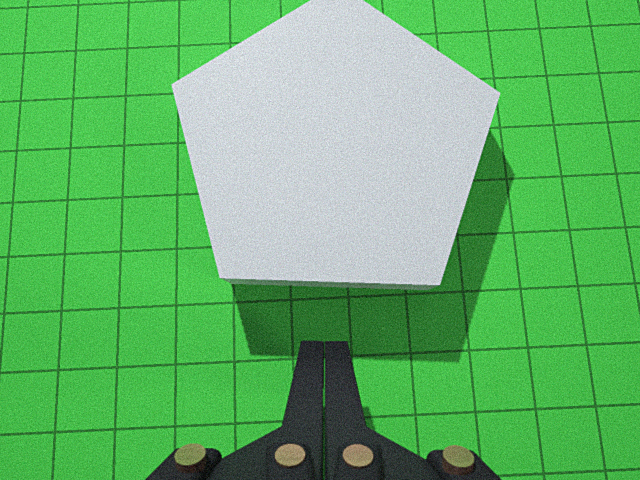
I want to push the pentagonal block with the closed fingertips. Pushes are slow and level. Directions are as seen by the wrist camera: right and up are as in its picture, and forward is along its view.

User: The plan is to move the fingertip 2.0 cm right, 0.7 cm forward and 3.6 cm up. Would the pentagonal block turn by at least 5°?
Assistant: Yes.

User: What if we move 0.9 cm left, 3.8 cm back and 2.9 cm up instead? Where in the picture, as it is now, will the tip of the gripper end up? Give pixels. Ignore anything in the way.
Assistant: (270, 258)

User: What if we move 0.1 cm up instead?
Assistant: (324, 371)
